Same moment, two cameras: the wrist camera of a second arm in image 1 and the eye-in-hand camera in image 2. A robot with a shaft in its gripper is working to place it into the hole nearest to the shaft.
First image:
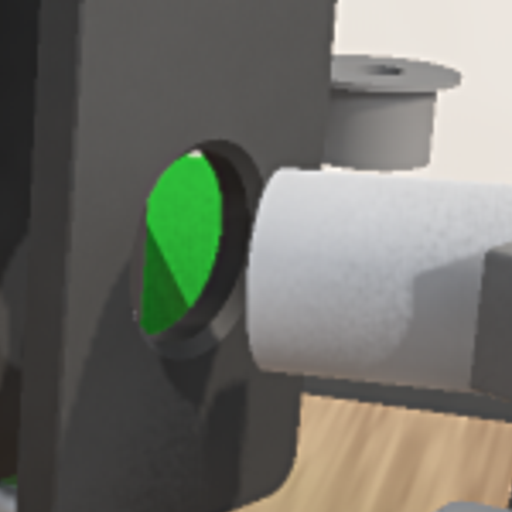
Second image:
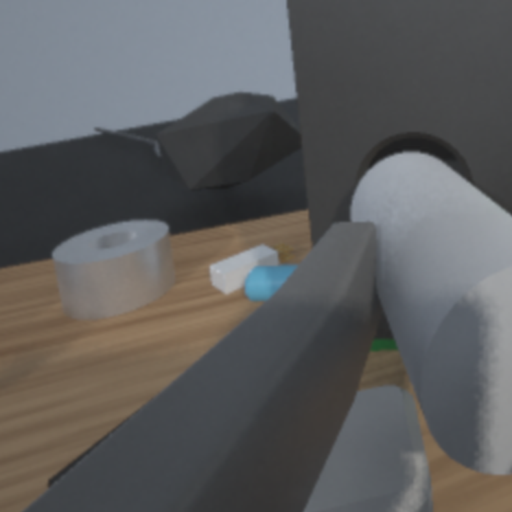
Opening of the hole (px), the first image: (201,250)
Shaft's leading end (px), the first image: (275,269)
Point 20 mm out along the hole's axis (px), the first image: (342,286)
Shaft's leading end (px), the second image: (408,208)
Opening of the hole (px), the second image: (414,190)
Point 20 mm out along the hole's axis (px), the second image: (402,226)
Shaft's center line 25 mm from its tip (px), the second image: (440,252)
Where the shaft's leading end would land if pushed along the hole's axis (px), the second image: (414,190)
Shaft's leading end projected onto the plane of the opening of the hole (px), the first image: (201,251)
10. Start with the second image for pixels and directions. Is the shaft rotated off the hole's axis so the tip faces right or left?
Left
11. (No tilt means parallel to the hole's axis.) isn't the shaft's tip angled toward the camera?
no
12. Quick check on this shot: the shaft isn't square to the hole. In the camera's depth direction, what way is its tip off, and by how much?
Away from the camera, 10°
